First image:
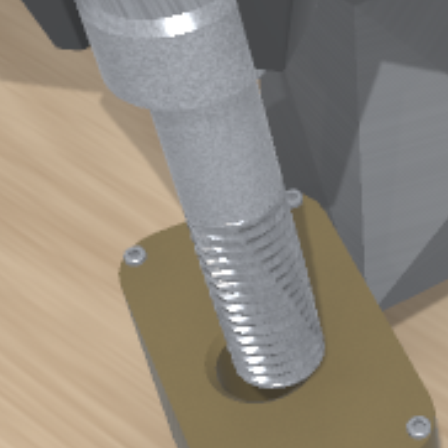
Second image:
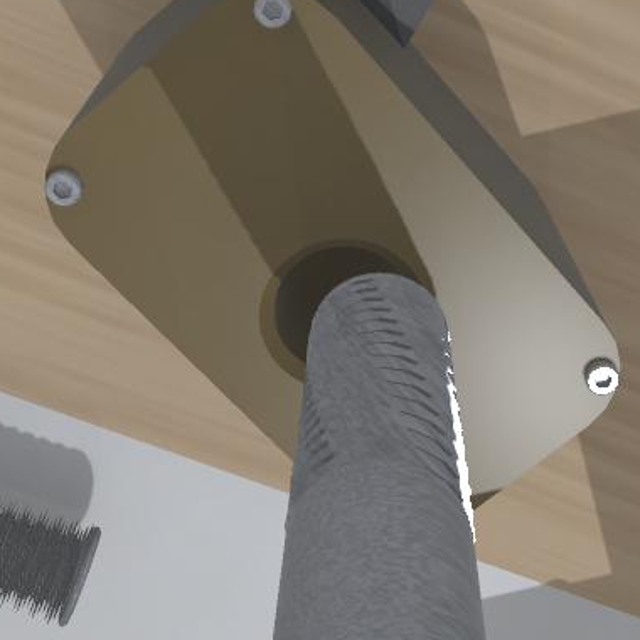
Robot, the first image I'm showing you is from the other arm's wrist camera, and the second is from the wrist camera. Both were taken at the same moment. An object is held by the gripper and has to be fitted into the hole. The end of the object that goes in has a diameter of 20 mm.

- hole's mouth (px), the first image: [261, 357]
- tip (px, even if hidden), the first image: [279, 354]
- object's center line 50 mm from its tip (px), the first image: [229, 181]
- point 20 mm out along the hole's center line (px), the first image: [246, 296]
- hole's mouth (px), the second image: [343, 317]
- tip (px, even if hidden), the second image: [379, 333]
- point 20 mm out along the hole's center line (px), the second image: [346, 386]
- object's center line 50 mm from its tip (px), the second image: [379, 555]
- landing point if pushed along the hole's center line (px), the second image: [378, 321]
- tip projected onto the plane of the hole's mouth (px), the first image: [282, 364]
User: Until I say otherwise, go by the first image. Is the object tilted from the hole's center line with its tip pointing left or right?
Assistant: right
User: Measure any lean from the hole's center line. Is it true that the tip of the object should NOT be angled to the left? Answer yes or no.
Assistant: no
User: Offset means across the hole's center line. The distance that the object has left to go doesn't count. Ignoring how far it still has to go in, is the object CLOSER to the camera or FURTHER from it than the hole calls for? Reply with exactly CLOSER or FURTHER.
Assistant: CLOSER
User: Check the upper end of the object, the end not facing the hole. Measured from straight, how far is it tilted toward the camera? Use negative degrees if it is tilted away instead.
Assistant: -2°
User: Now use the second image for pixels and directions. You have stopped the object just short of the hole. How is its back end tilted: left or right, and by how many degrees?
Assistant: Left, 3°
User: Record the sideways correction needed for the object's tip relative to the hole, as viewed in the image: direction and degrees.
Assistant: Left, 3°
